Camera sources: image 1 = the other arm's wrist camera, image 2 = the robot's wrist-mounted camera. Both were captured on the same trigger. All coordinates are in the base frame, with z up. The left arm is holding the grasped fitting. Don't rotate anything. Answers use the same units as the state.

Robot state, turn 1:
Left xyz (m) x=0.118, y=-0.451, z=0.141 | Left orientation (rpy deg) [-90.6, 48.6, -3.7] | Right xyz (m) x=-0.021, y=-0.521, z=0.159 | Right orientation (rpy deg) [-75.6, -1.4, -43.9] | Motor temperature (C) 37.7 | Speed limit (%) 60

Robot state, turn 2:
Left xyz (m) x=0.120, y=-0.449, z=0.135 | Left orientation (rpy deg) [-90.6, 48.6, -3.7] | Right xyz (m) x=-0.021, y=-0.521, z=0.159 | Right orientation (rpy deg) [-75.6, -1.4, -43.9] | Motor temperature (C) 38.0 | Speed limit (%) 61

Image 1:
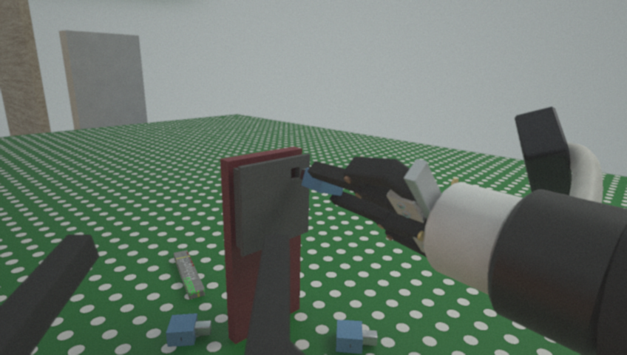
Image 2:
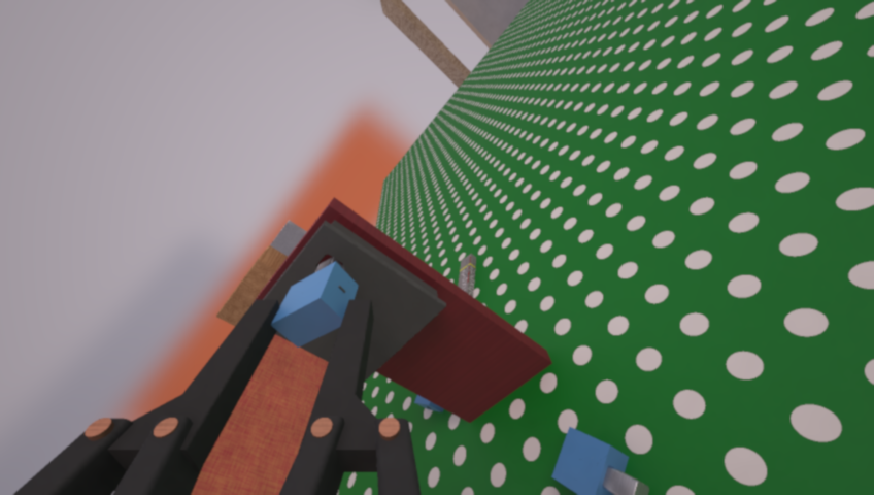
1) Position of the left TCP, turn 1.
x=0.118, y=-0.451, z=0.141
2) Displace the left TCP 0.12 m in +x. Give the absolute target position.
x=0.240, y=-0.449, z=0.135
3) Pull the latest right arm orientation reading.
[-75.6, -1.4, -43.9]
